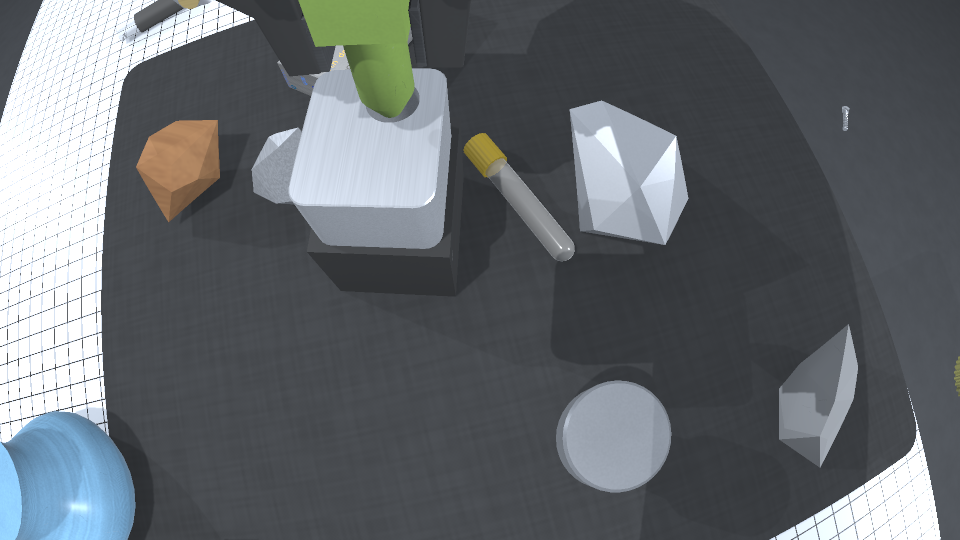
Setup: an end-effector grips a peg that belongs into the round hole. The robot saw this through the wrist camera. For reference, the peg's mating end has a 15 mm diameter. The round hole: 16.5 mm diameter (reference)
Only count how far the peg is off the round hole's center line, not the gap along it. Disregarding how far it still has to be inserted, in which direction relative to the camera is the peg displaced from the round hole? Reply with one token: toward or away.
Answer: toward

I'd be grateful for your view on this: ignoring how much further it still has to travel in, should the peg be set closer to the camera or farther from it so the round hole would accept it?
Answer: farther
